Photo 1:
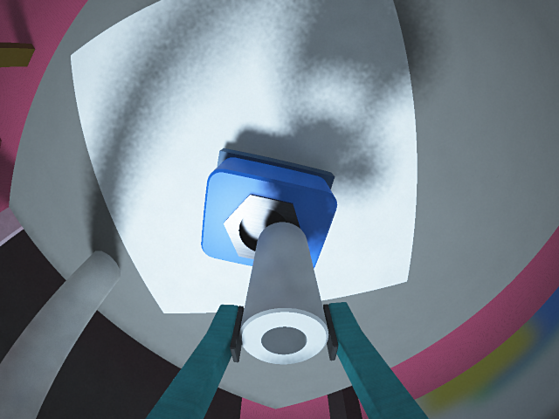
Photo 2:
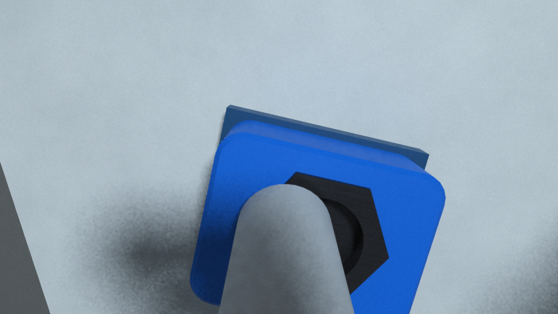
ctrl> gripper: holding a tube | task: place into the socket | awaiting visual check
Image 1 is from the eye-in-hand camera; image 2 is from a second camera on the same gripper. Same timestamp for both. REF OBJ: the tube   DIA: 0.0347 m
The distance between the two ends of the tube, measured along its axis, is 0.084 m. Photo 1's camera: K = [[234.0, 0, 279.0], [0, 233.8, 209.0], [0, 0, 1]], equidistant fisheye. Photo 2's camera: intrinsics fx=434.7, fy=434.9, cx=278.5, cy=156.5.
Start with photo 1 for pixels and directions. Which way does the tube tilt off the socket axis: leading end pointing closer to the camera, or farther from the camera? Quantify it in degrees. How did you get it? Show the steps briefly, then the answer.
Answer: Leading end at (282, 245)
50 mm back along its center line: (283, 289)
If it were straight, that would be at (282, 297)
The difference has a component of 7.2 px closer to the camera
At about 1.38 px/mm, that's 7.2 / 1.38 = 5.2 mm
Its rear end leans asin(5.2 / 50) = 6° that way, so its leading end points farther from the camera
Answer: farther, 6°

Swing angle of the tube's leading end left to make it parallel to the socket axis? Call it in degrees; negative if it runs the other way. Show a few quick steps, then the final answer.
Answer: Leading end at (282, 245)
50 mm back along its center line: (283, 289)
If it were straight, that would be at (282, 297)
The difference has a component of 0.5 px left
At about 1.97 px/mm, that's 0.5 / 1.97 = 0.3 mm
Its rear end leans asin(0.3 / 50) = 0° that way
Answer: 0

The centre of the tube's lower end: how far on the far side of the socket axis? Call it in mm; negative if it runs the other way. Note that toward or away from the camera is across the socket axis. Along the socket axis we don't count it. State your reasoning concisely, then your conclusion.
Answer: Photo 1: leading end at (282, 245), socket at (263, 232)
Photo 2: leading end at (284, 227), socket at (317, 242)
Let g be the gap along the axis, d the offset away from photo 1's camera, and s the offset to the right in photo 1
s ≈ 13.2 mm
In photo 1 it looks 7.6 mm out along the axis: 0.49 g + 0.87 d - 0.07 s = 7.6
In photo 2 it looks -7.5 mm out along the axis: 0.4 g - 0.88 d - 0.25 s = -7.5
Solving: g = 4.9 mm, d = 7.0 mm
Answer: 7.0
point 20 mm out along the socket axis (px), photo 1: (261, 247)
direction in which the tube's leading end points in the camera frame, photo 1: [0.00, -0.31, 0.95]
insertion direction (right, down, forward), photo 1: [0.00, -0.40, 0.91]
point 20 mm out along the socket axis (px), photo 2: (322, 265)
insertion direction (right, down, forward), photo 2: [0.00, -0.20, 0.98]
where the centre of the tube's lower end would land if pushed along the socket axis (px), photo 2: (284, 223)
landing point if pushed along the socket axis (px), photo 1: (282, 241)
